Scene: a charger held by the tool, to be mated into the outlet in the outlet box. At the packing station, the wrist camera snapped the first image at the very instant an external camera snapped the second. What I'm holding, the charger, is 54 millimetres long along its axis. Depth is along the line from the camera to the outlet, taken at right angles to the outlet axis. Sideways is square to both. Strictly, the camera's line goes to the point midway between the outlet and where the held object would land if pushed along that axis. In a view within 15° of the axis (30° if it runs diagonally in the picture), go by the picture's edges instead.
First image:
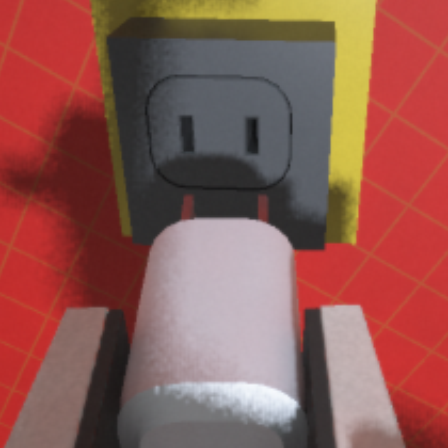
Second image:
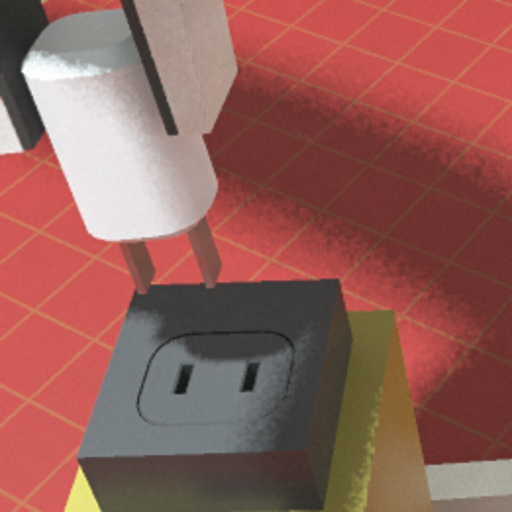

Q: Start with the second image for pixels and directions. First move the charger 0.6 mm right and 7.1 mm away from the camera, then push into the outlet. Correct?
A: No. That move goes the wrong way. Tilt the charger's back end 8° toward the camera, pivoting on its leading end. Move the charger 0.6 mm right and 7.1 mm toward the camera. Then slide it straight in.
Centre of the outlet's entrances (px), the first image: (219, 135)
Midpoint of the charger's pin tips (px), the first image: (226, 209)
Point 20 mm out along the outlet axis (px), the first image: (204, 175)
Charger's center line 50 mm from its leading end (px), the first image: (214, 434)
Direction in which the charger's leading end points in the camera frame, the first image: [-0.03, -0.66, 0.75]
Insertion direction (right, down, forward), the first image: [0.06, -0.57, 0.82]
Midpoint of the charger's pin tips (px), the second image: (181, 281)
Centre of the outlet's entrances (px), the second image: (217, 376)
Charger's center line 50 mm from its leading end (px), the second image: (95, 49)
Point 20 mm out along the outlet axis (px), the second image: (193, 305)
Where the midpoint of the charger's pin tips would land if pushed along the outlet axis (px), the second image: (205, 352)
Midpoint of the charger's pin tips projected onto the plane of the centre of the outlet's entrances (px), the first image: (238, 166)
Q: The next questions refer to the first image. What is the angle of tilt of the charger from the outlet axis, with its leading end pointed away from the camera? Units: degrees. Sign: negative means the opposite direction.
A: -5
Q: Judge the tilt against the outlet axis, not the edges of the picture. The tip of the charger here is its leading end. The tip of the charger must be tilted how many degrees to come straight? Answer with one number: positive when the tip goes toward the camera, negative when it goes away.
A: -5°
